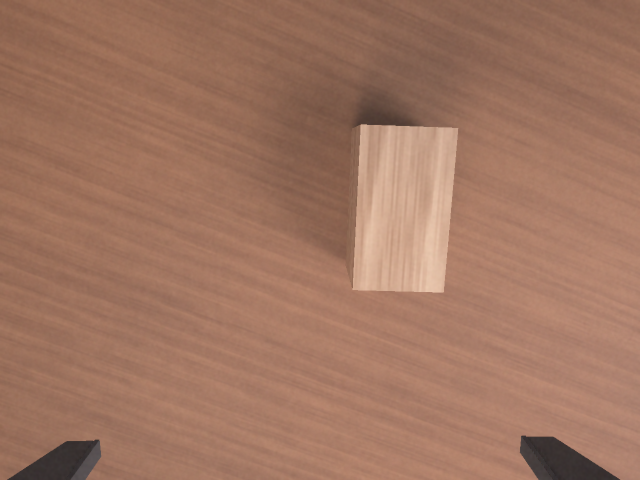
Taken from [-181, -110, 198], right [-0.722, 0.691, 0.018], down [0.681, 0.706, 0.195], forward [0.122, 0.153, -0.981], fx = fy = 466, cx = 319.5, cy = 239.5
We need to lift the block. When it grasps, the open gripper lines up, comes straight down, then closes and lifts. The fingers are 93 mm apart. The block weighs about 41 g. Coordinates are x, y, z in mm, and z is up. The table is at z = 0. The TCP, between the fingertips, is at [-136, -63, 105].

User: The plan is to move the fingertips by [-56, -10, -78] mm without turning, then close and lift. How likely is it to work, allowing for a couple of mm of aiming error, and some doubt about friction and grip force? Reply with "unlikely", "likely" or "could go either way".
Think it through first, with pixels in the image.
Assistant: Open fingertips: [276, 198] and [527, 198]
Their height above the table: 27 mm
Way in: clear.
The fingers overlap it by 9 mm from their tips.
Width at the pads: 32 mm
Once gripped, the pads press on it head-on.
Weight: about 41 g
Center of mass: [394, 205], 4 mm horizontally from the middle of where it's gripped
The pads can hold that.
Answer: likely
